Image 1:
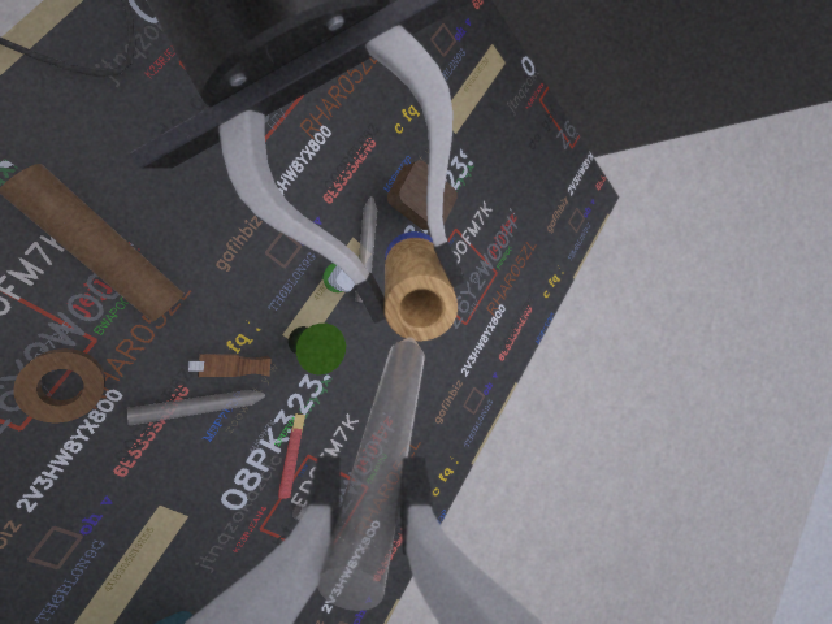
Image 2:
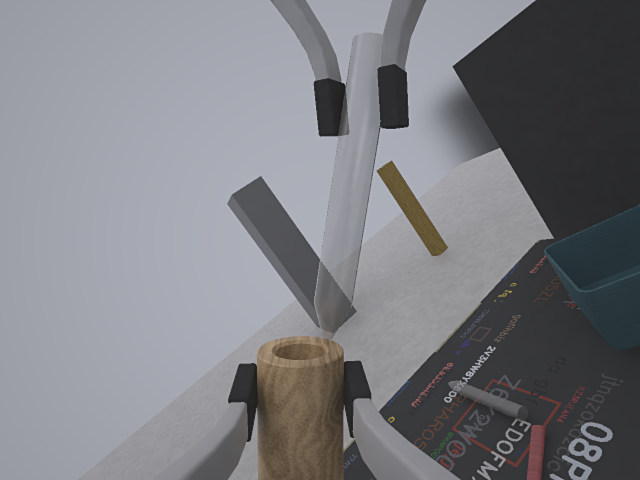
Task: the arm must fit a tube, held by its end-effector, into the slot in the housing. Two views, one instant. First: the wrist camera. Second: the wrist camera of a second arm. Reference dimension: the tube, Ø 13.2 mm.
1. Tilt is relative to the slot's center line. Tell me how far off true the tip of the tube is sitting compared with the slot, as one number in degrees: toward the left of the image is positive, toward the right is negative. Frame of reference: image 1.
-9°
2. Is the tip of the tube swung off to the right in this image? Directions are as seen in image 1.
Yes.
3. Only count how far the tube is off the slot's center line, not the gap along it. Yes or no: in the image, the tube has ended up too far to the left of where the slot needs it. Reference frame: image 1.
Yes
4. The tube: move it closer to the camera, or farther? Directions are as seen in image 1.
Closer
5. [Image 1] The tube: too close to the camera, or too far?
Too far
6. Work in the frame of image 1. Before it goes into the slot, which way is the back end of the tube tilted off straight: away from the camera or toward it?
The back end is tilted 2° toward the camera.
